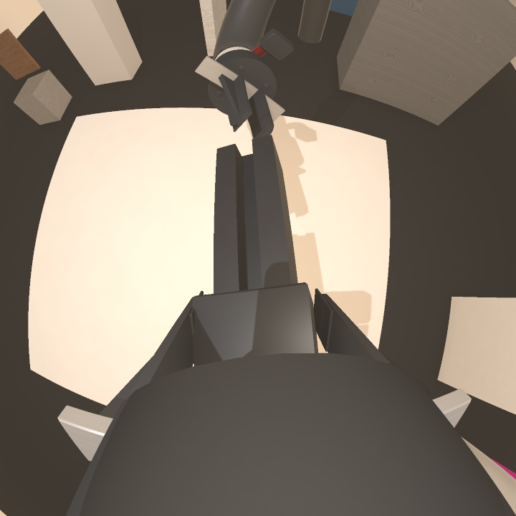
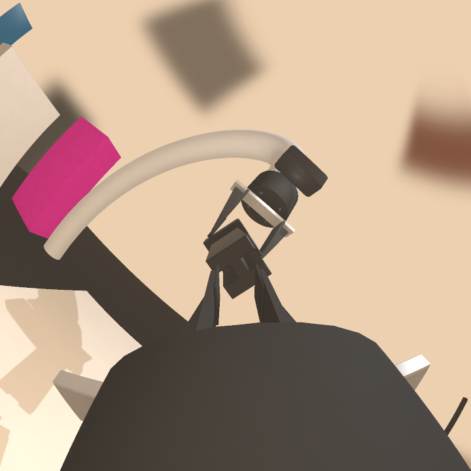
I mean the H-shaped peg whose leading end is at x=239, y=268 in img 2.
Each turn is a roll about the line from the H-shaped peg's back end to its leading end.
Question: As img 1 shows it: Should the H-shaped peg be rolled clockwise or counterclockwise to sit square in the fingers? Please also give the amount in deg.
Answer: Clockwise, 16°

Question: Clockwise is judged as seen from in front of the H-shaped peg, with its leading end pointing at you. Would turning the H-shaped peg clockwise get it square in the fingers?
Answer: No

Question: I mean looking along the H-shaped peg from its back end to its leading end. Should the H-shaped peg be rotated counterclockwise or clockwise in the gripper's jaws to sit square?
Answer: Clockwise

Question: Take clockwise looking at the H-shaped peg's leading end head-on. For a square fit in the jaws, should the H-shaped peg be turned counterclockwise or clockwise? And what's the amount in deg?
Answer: Counterclockwise, 16°
